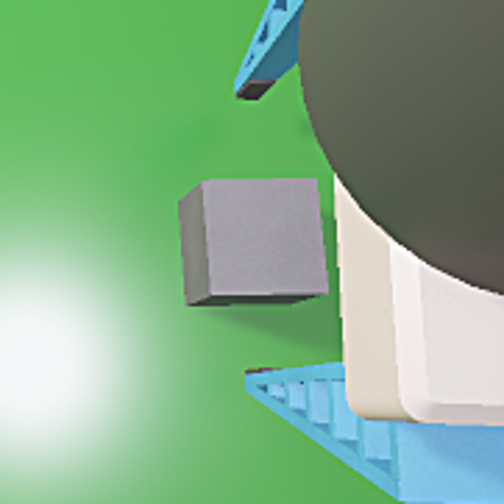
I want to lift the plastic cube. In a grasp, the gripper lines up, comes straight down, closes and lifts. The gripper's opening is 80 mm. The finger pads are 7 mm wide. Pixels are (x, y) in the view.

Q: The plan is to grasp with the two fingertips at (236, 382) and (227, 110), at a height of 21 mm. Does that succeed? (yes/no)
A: yes
